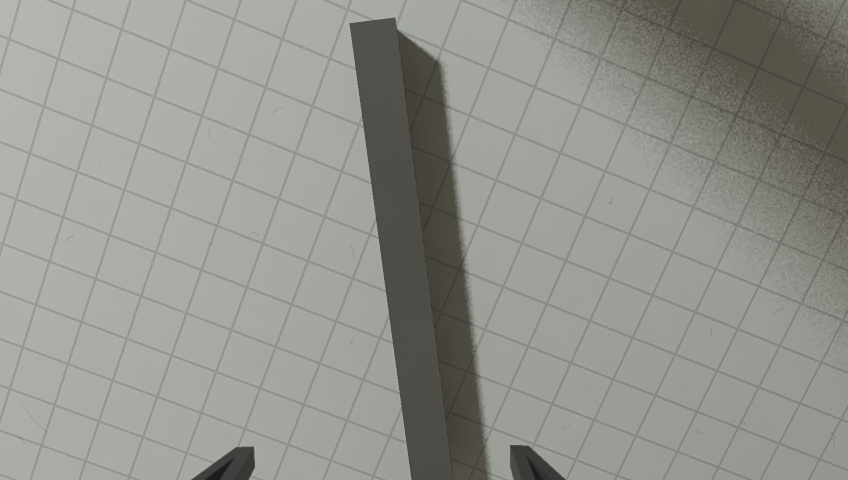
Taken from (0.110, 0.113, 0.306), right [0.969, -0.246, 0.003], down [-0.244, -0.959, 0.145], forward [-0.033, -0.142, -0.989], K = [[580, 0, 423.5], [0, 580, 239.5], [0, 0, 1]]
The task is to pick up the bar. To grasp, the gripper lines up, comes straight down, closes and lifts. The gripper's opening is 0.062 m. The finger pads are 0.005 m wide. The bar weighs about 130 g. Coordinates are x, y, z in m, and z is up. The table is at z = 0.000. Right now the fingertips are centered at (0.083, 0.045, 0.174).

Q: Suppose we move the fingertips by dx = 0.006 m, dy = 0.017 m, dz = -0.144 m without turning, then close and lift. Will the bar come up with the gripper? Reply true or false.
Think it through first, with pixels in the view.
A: Open fingertips: (341, 268) and (469, 267)
Their height above the table: 0.030 m
Way in: clear.
Between the pads: nothing. They close 0.003 m short of it.
Answer: false
